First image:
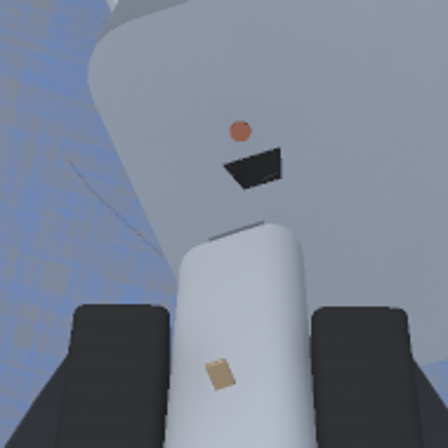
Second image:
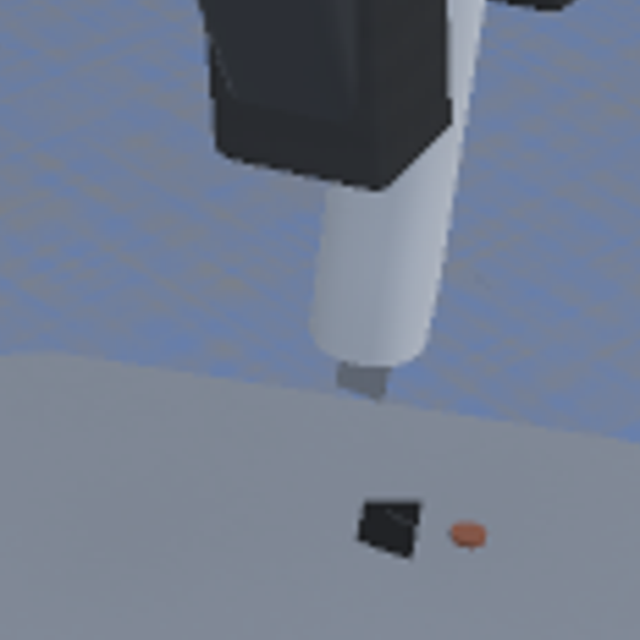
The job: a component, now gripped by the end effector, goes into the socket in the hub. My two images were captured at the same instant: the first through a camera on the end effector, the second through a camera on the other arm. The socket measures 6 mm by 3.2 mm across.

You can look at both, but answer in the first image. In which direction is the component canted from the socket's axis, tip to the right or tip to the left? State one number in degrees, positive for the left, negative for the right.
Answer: +5.0
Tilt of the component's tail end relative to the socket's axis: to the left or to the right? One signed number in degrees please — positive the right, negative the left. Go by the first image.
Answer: +5.0
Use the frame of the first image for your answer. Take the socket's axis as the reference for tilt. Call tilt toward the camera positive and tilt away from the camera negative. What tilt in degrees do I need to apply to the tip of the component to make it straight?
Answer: +3.1°
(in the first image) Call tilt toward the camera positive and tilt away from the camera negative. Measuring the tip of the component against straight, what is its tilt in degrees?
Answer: -3.1°
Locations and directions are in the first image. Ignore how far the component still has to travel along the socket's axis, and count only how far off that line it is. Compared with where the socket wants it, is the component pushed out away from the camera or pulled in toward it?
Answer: Pushed out
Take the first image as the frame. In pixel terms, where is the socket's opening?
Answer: (257, 170)
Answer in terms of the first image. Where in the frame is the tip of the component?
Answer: (241, 240)
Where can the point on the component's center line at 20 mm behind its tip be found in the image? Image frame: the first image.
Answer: (240, 354)
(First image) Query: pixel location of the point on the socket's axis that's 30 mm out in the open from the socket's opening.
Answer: (222, 339)
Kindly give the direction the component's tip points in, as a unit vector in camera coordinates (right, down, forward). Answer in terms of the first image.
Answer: [0.00, -0.48, 0.88]
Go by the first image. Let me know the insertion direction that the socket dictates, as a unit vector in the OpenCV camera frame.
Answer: [0.09, -0.51, 0.86]
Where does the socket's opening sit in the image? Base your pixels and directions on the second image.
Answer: (388, 525)
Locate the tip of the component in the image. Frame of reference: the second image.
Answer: (365, 370)
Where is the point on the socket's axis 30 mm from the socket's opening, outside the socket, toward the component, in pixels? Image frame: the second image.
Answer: (468, 30)
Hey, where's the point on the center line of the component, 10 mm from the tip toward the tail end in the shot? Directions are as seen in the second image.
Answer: (387, 218)
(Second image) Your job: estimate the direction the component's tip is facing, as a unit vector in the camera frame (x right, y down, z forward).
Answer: [-0.04, 0.65, 0.76]
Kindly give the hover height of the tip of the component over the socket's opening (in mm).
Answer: 9
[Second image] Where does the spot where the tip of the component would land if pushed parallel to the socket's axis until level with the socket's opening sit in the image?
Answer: (345, 501)
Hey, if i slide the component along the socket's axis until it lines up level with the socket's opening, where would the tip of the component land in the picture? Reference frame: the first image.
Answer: (250, 197)
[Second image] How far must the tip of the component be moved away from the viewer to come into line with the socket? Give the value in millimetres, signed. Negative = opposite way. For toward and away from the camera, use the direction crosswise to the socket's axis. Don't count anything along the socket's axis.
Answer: -2
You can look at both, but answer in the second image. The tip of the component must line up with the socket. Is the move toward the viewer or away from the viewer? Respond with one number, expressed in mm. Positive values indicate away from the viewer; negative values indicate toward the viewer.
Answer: -2
